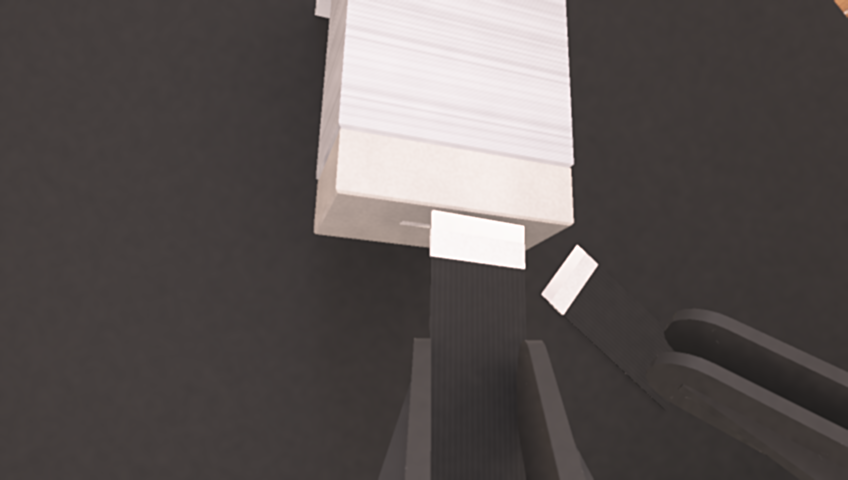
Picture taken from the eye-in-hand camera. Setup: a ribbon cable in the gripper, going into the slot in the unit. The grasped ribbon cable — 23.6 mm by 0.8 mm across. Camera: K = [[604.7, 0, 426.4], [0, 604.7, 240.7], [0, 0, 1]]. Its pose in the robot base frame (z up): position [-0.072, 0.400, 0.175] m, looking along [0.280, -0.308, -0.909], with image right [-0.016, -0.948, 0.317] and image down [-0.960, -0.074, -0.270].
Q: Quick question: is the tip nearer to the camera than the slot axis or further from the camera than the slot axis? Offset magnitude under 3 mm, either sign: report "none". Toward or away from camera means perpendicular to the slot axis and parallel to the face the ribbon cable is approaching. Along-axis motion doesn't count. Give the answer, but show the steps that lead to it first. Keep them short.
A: Tip at (478, 219), slot at (450, 229)
Gap along the axis ≈ 2.0 mm
Pushed straight in, it lands at (478, 210)
Its miss has a component of 18.7 px nearer to the camera
Scale that way ≈ 1.4 px/mm
Offset = 18.7 / 1.4 = 13.4 mm
Answer: nearer

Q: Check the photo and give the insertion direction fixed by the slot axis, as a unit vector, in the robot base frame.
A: [1.00, -0.04, 0.00]

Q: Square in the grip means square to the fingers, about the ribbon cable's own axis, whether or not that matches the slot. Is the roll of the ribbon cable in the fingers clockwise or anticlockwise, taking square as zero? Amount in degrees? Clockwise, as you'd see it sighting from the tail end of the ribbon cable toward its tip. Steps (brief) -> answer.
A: Across its tip, its midline runs from (432, 210) to (521, 226)
Square in the fingers, that would run from (426, 218) to (530, 219)
So it's rolled about 26° clockwise
Answer: clockwise, 26 deg

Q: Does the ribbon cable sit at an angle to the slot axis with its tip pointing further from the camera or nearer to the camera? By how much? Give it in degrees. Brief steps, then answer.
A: If it were straight, the ribbon cable would be seen about 71° from end-on
It's seen about 72° from end-on
Its tail end leans 72 - 71 = 1° further from the camera, so its tip points nearer to the camera
Answer: nearer, 1 deg

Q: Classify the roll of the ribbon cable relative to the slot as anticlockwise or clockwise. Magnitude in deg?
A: clockwise, 8 deg

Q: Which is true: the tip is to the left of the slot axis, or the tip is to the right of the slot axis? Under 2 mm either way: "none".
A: right

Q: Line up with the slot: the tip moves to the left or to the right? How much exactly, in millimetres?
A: left, 6.6 mm

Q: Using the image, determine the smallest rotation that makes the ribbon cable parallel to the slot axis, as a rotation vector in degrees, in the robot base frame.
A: [0, 1, -1]

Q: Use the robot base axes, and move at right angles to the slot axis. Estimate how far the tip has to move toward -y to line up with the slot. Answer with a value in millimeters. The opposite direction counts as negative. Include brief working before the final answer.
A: Move to the right ≈ -6.6 mm, along [-0.04, -0.93, 0.37]
Move further from the camera ≈ 13.4 mm, along [-0.02, -0.37, -0.93]
y: -6.6 × -0.93 + 13.4 × -0.37 = 1.2 mm
Answer: -1.2

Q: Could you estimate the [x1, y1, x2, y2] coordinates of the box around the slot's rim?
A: [400, 221, 498, 236]

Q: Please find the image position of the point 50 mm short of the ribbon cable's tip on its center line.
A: (480, 457)

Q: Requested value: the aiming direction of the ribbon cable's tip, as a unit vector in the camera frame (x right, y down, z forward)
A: [0.02, -0.96, 0.27]

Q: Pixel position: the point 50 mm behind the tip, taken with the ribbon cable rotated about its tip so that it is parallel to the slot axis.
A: (478, 457)
